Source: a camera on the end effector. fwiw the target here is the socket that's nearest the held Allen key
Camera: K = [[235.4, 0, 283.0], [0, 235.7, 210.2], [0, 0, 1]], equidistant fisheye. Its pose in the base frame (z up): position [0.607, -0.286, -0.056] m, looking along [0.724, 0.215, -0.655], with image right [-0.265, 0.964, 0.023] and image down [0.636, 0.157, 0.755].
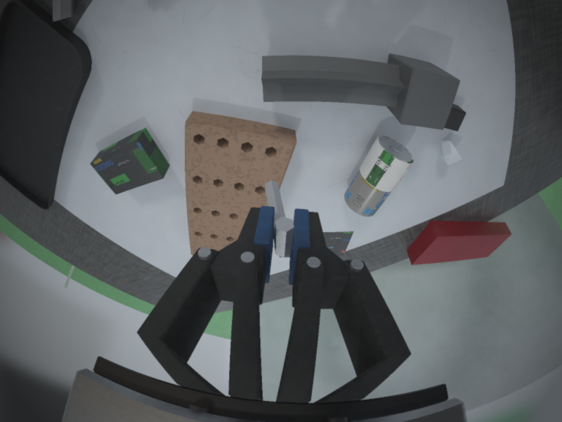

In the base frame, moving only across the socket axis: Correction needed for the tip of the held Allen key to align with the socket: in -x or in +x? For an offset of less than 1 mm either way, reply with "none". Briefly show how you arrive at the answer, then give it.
Move right ≈ -0.7 mm, along [-0.21, 0.98, 0.00]
Move away from the camera ≈ 2.8 mm, along [0.98, 0.21, 0.00]
x: -0.7 × -0.21 + 2.8 × 0.98 = 2.9 mm
Answer: +x
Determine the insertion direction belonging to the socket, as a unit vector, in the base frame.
[0.00, 0.00, -1.00]
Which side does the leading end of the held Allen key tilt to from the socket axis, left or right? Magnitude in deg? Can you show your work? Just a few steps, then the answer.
Leading end at (271, 185)
30 mm back along its center line: (279, 226)
If it were straight, that would be at (270, 228)
The difference has a component of 8.7 px right
At about 2.1 px/mm, that's 8.7 / 2.1 = 4.1 mm
Its rear end leans asin(4.1 / 30) = 8° that way, so its leading end points left
Answer: left, 8°
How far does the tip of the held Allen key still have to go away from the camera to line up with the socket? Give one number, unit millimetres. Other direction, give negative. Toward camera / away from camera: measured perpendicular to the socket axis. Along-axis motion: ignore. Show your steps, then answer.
Leading end at (271, 185), socket at (270, 152)
Gap along the axis ≈ 36.7 mm
Pushed straight in, it lands at (272, 148)
Its miss has a component of 3.3 px toward the camera
Scale that way ≈ 1.2 px/mm
Offset = 3.3 / 1.2 = 2.8 mm
Answer: 2.8
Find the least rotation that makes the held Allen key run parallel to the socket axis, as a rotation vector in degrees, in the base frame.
[7, 5, 0]
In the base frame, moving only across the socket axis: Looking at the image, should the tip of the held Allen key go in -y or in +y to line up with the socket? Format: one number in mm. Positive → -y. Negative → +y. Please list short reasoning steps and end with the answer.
Move right ≈ -0.7 mm, along [-0.21, 0.98, 0.00]
Move away from the camera ≈ 2.8 mm, along [0.98, 0.21, 0.00]
y: -0.7 × 0.98 + 2.8 × 0.21 = -0.1 mm
Answer: 0.1
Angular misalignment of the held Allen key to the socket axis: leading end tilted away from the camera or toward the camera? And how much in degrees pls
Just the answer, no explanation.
away, 3°
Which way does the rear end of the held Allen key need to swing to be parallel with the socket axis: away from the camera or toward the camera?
away
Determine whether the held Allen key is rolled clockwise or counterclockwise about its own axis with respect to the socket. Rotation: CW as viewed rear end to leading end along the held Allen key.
counterclockwise
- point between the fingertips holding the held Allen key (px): (283, 229)
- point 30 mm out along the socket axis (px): (270, 181)
